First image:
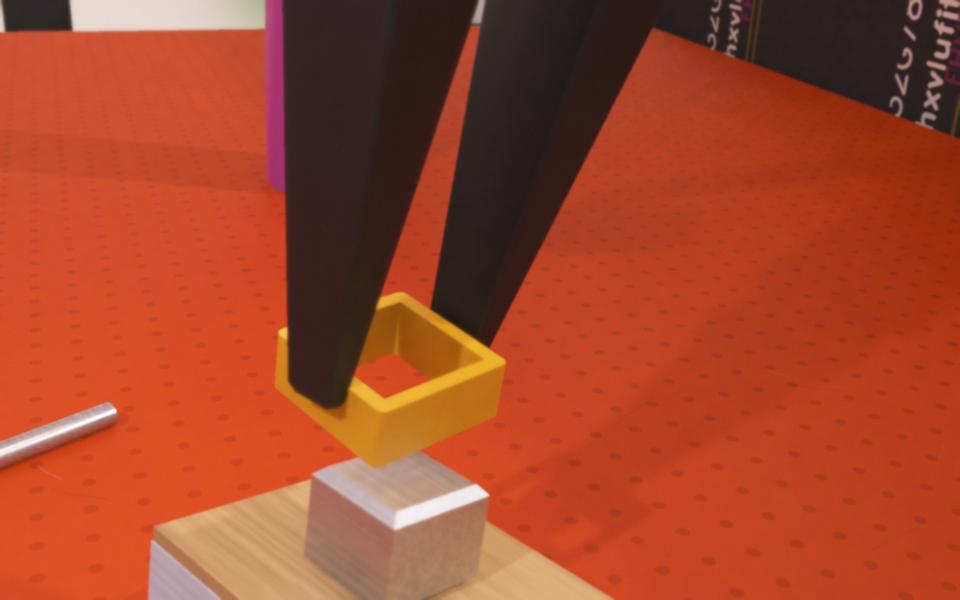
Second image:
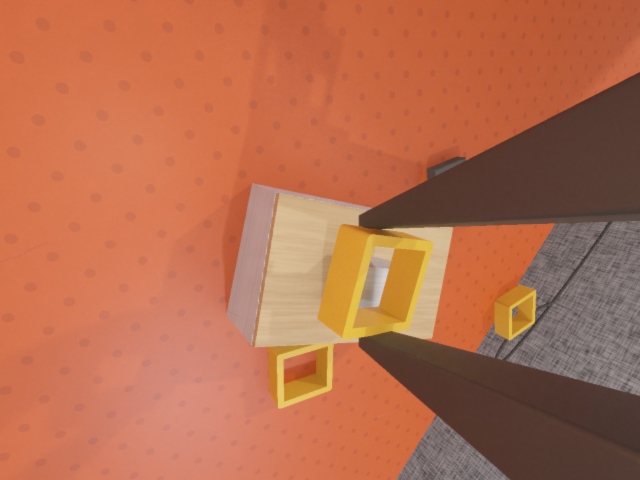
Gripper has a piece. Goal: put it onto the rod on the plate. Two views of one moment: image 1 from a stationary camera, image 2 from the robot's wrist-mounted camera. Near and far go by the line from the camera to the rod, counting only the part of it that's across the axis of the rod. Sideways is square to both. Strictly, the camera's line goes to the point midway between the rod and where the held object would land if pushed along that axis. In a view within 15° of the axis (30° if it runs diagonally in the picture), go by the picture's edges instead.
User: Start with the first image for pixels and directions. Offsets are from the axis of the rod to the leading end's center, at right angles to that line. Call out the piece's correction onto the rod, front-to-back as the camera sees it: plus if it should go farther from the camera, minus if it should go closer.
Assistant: -18.0 mm
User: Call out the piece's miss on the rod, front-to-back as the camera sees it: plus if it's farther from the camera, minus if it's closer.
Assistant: +18.0 mm
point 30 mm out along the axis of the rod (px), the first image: [420, 330]
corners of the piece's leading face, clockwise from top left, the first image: [271, 385], [395, 341], [499, 415], [374, 471]
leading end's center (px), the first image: [385, 400]
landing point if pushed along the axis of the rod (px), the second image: [351, 269]
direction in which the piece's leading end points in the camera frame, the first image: [-0.15, 0.87, 0.48]
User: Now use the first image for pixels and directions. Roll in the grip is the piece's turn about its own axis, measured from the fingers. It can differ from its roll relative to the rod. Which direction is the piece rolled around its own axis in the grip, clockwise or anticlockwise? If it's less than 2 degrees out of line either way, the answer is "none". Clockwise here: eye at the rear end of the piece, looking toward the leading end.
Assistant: clockwise
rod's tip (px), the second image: [380, 293]
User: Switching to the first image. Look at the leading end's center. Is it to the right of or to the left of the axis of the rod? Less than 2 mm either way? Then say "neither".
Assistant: left
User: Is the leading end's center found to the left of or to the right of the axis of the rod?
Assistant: left
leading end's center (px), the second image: [363, 273]
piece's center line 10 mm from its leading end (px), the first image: [391, 360]
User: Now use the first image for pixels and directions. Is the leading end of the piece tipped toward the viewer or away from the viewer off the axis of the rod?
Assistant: away
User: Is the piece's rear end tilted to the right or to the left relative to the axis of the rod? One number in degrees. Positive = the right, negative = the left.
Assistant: 1
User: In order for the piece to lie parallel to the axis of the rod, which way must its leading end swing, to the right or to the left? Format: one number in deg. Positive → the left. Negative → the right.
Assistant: -1
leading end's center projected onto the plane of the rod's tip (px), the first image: [382, 433]
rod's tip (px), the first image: [402, 475]
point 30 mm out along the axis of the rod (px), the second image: [440, 318]
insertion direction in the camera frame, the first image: [-0.13, 0.94, 0.31]
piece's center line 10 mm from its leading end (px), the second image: [384, 284]
